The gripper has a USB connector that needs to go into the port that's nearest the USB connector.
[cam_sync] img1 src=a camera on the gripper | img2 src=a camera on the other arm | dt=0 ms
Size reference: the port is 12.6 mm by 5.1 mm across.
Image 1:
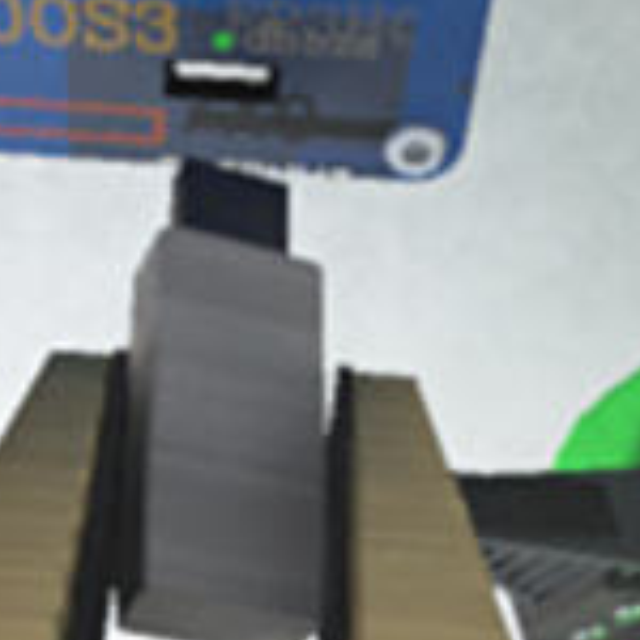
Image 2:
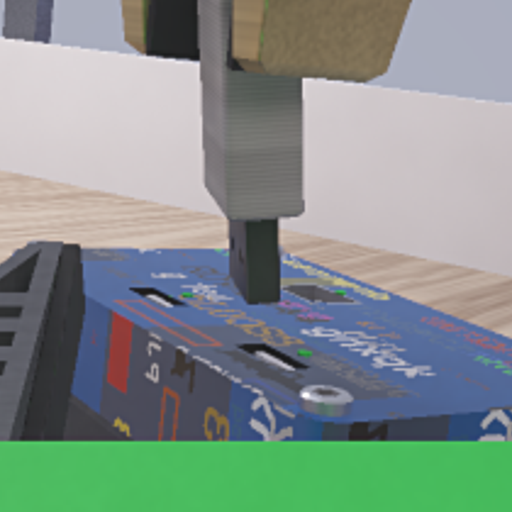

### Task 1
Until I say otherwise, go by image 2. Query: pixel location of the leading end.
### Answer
(254, 289)
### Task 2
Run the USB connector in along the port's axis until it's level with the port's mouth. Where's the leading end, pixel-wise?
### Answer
(246, 361)
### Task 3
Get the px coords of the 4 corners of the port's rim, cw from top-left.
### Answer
(233, 344), (263, 343), (312, 368), (281, 370)
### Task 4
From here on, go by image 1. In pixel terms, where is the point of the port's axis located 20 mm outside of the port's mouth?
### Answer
(207, 199)
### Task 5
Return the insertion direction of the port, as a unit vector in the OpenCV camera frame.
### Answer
[0.09, -0.75, 0.65]
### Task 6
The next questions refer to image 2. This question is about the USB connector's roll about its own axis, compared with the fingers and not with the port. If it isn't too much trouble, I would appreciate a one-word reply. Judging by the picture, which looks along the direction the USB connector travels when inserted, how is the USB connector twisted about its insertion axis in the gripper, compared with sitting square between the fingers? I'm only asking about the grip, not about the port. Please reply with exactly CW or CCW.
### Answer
CW
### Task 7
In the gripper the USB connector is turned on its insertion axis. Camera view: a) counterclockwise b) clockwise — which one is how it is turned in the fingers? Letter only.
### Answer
b
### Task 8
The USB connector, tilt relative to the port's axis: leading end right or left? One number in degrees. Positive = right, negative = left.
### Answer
+7
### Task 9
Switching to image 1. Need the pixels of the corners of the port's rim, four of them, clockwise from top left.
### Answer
(163, 58), (281, 66), (277, 105), (162, 98)
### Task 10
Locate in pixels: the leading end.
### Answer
(230, 180)
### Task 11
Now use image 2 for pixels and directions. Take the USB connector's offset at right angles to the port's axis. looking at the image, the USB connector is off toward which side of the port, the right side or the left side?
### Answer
the left side
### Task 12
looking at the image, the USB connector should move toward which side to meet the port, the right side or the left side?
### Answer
the right side
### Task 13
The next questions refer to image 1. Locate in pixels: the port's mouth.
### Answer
(221, 82)
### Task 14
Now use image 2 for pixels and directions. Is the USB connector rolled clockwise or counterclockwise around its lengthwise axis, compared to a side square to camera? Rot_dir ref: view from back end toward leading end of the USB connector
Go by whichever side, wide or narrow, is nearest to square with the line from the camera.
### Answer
counterclockwise
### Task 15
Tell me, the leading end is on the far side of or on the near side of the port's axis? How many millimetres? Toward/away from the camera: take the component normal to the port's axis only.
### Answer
4.4 mm to the near side
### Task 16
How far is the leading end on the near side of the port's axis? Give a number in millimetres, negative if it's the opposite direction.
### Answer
+4.4
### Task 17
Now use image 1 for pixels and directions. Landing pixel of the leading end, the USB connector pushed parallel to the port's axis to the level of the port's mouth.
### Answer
(236, 123)
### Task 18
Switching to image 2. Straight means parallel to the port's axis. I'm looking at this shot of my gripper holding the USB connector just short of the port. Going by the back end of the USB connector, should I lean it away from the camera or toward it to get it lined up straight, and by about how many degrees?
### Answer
Away from the camera, 8°
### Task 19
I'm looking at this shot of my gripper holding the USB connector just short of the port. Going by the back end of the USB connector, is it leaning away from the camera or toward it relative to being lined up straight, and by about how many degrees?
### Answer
Toward the camera, 8°
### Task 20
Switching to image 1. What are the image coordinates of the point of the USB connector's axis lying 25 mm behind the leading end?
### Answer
(225, 374)
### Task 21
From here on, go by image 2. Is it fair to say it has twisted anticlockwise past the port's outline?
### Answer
No
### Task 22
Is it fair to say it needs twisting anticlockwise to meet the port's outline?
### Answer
Yes
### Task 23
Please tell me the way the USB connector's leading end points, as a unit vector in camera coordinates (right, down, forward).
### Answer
[0.03, 0.96, 0.29]
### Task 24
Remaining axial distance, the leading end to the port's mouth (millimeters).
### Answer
10.0 mm
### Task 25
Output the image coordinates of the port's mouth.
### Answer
(272, 356)
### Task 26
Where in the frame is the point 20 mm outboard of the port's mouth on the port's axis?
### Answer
(288, 212)
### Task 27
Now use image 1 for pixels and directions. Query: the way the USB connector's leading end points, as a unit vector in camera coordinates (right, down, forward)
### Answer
[0.04, -0.86, 0.50]
